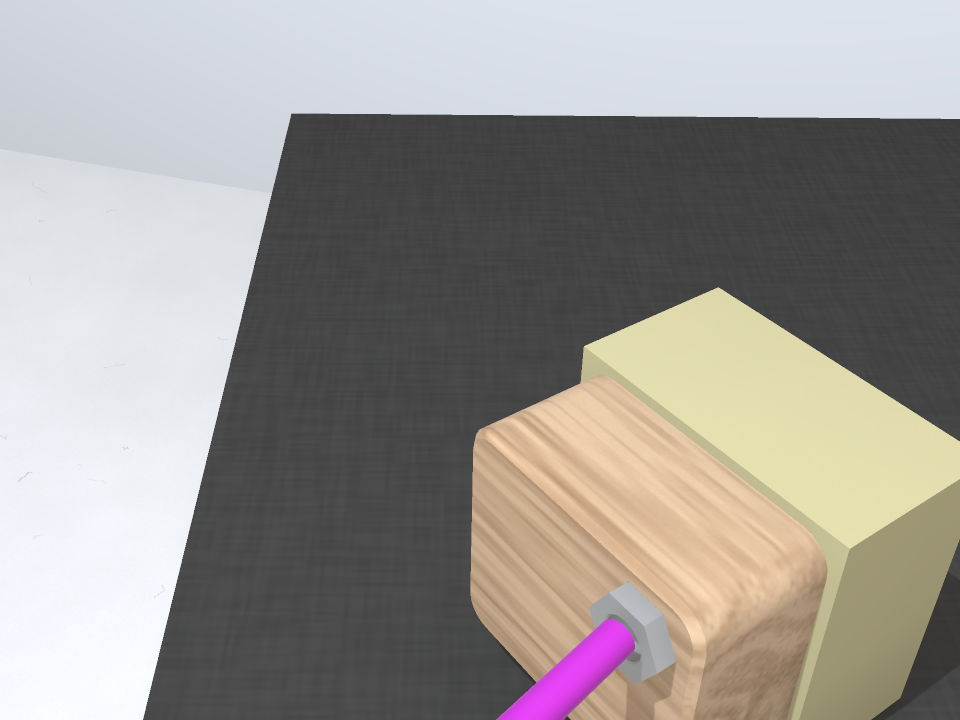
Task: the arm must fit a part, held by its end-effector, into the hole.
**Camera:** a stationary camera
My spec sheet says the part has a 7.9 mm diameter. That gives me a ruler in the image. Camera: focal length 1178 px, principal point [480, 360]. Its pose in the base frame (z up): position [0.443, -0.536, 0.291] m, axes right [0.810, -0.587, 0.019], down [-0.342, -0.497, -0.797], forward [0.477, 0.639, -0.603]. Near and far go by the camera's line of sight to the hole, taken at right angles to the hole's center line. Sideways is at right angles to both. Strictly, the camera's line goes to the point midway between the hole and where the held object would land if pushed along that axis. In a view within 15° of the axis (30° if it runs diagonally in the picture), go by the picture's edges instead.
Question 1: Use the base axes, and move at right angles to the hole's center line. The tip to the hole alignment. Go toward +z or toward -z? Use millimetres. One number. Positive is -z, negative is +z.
5
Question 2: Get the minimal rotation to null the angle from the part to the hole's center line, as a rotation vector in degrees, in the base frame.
[0, -1, -12]
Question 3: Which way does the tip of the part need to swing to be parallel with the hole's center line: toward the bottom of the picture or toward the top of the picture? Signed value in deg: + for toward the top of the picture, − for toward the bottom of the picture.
-10
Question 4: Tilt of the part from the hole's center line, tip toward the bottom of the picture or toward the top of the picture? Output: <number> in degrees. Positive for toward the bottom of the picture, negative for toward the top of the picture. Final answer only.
-10
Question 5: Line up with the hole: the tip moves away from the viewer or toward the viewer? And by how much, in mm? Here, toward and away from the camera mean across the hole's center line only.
5 mm away
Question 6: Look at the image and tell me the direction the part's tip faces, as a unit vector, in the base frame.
[0.98, 0.20, -0.02]
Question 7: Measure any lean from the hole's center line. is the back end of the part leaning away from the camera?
no
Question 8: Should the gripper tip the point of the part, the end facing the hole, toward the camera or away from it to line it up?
Toward the camera
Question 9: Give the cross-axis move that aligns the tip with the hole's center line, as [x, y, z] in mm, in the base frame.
[0.0, 1.8, -4.7]
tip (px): [618, 636]
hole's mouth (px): [622, 639]
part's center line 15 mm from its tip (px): [568, 683]
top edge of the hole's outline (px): [608, 616]
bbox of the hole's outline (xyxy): [605, 615, 639, 662]
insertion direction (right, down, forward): [0.81, -0.34, 0.48]
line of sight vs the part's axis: 55 degrees
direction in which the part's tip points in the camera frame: [0.67, -0.42, 0.61]
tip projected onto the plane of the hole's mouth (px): [630, 629]
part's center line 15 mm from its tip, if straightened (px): [556, 674]
